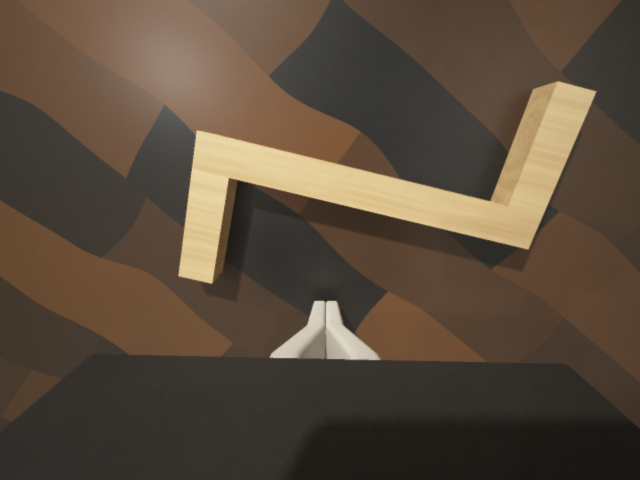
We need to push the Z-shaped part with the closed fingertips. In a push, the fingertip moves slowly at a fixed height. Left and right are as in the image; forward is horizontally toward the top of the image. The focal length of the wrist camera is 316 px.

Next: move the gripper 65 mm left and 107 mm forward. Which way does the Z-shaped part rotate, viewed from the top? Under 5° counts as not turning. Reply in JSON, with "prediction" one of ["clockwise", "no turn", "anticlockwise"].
{"prediction": "clockwise"}

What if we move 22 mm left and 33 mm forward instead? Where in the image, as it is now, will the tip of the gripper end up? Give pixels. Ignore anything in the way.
[276, 251]
